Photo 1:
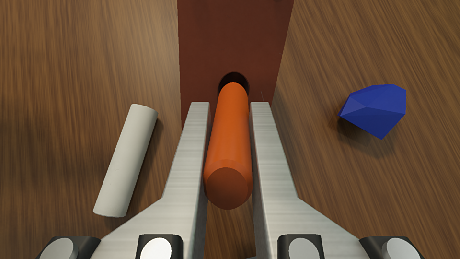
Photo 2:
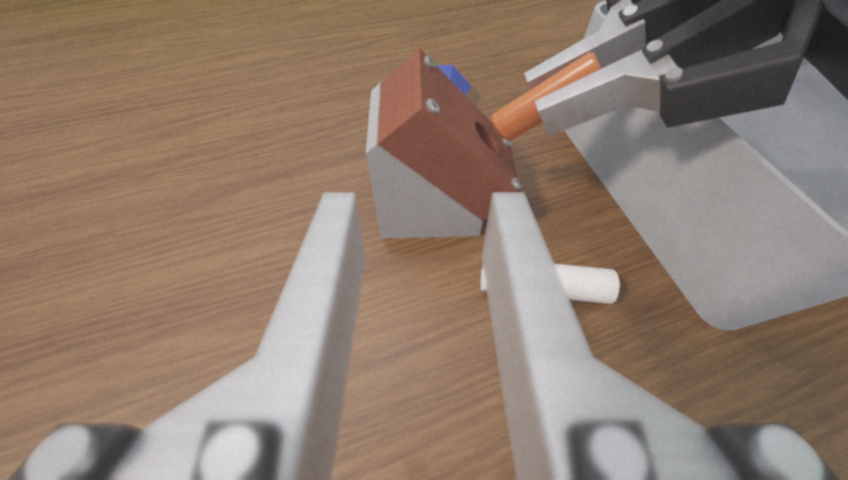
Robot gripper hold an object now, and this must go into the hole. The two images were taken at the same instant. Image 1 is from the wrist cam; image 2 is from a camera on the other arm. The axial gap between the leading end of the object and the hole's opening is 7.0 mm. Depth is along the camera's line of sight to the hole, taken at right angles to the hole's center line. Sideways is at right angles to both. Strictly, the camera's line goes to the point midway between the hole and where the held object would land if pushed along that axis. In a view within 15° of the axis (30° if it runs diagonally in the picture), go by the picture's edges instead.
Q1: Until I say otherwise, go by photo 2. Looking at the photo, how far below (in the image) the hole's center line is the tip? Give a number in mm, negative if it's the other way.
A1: 0.3
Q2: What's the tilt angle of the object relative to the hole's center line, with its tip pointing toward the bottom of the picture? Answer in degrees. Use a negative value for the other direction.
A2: -3
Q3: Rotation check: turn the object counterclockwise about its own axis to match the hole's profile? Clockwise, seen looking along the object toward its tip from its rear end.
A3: no
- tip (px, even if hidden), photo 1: [233, 101]
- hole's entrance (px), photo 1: [233, 93]
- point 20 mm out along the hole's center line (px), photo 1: [233, 115]
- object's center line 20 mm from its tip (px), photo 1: [231, 128]
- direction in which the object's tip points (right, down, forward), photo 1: [0.04, -0.56, 0.83]
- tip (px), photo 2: [499, 129]
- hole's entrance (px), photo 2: [486, 136]
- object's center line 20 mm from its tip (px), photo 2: [540, 104]
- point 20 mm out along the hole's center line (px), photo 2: [524, 111]
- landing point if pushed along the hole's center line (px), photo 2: [487, 137]
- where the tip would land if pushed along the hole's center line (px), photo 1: [233, 94]
